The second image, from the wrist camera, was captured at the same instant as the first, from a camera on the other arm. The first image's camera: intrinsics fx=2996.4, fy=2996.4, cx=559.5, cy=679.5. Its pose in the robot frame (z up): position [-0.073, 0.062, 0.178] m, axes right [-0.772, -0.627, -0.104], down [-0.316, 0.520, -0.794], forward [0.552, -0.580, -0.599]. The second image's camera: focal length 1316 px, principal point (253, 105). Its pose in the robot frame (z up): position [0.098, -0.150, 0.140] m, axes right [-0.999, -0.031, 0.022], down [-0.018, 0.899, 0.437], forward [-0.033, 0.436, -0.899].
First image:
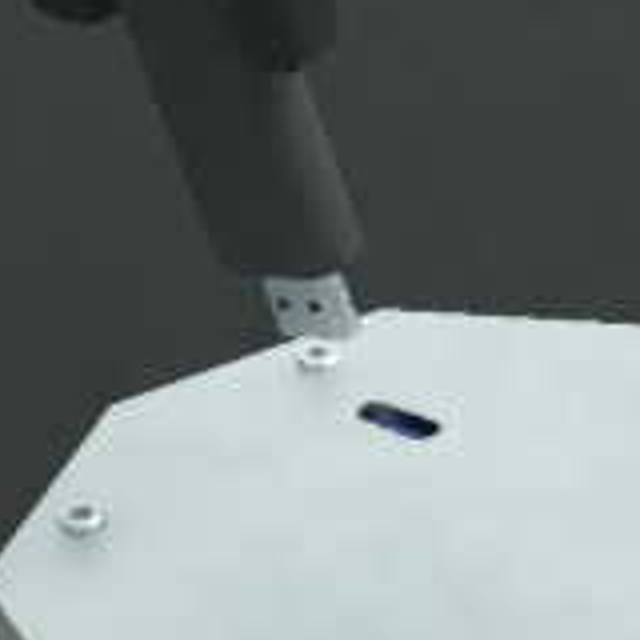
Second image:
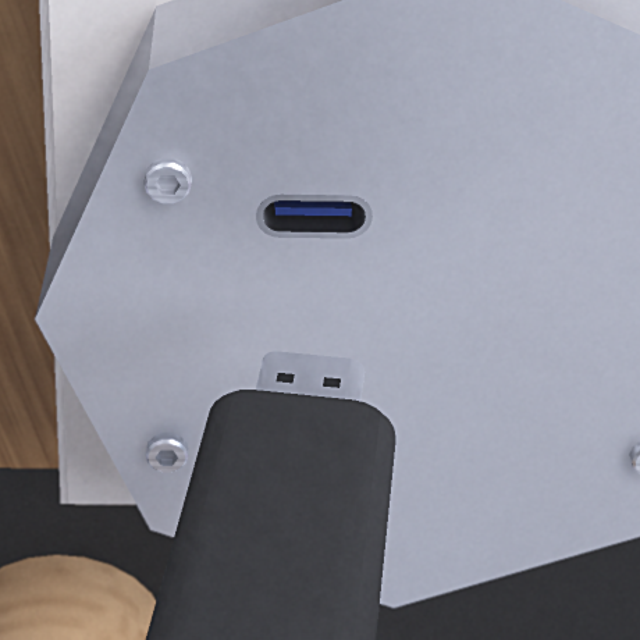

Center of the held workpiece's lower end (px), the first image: (321, 332)
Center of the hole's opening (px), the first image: (398, 421)
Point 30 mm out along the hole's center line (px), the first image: (347, 106)
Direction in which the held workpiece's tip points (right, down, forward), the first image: [0.28, 0.80, 0.53]
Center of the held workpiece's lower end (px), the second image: (313, 364)
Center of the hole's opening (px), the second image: (314, 216)
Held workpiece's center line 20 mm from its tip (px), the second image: (276, 558)
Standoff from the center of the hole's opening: 0.0122 m
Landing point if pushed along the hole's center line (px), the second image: (305, 280)
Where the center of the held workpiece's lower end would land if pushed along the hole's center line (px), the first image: (343, 455)

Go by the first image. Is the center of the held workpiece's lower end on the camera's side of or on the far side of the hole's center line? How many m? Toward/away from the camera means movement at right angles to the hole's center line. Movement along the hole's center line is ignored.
Camera's side, 0.0041 m

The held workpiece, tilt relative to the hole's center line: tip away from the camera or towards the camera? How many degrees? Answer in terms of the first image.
Towards, 5°

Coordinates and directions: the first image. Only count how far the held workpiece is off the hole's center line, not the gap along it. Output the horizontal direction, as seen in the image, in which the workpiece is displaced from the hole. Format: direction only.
left

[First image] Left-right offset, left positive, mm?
5.2 mm

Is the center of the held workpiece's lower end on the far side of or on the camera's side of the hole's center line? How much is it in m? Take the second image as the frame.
Far side, 0.0065 m
